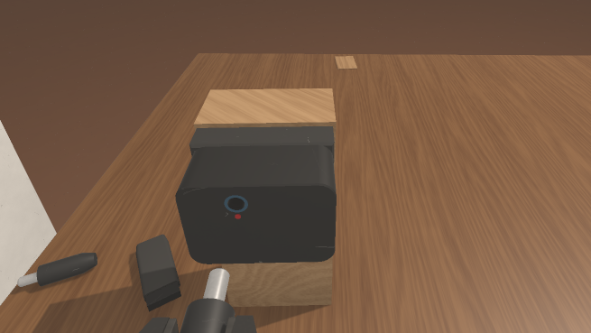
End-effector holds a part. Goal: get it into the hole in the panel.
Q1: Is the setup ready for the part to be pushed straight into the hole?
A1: Yes. It's lined up and straight, so slide it straight in.
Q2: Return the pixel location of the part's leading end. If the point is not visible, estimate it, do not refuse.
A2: [220, 272]
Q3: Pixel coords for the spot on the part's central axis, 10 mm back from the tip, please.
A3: [211, 308]
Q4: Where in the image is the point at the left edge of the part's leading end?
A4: [213, 271]
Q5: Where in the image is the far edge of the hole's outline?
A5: [234, 209]
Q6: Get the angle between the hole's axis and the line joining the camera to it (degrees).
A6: 47°
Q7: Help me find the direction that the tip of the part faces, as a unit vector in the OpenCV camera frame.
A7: [-0.02, -0.48, 0.88]
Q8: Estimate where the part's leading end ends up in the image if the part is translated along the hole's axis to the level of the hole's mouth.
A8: [236, 203]
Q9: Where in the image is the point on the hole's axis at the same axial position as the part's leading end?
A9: [220, 272]
